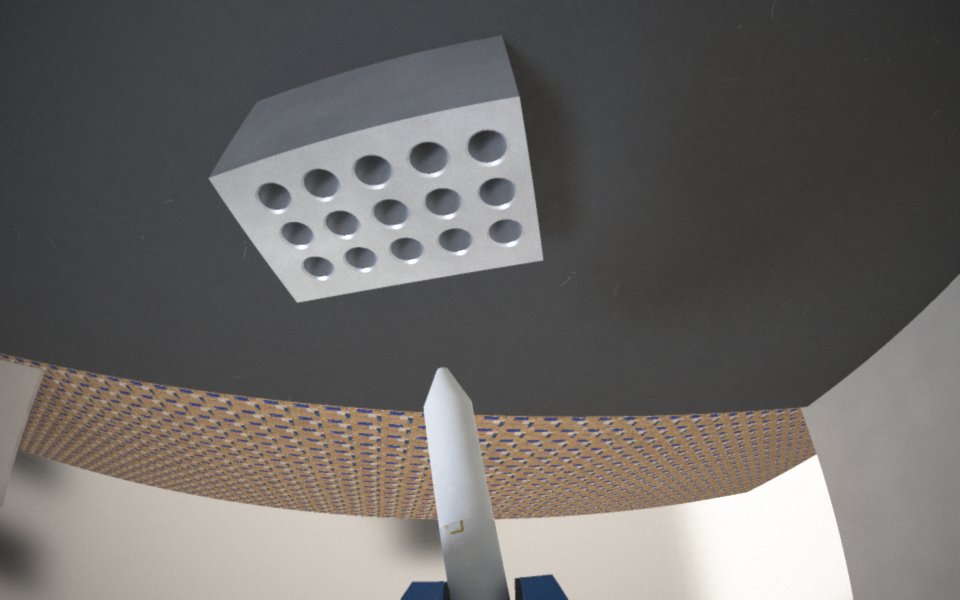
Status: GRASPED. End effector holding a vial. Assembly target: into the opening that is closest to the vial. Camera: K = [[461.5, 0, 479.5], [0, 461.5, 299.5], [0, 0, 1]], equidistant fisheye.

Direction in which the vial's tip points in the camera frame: [-0.17, -0.73, 0.66]
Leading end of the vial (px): (442, 370)
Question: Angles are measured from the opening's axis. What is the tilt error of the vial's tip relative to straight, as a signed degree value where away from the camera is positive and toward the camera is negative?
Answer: +4.2°
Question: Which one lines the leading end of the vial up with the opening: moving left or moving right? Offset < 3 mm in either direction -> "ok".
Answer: ok
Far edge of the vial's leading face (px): (442, 373)
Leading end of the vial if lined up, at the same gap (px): (442, 370)
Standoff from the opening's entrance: 65.2 mm
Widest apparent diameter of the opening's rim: 36 px
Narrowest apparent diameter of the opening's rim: 27 px
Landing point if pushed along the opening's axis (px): (442, 204)
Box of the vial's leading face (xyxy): [436, 367, 448, 373]
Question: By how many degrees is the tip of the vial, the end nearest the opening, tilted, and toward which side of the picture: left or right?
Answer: 6.5° to the left
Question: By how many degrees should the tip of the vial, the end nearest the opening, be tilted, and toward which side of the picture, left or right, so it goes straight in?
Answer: 6.5° to the right
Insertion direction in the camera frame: [-0.05, -0.78, 0.62]
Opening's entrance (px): (443, 203)
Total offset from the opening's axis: 0.1 mm
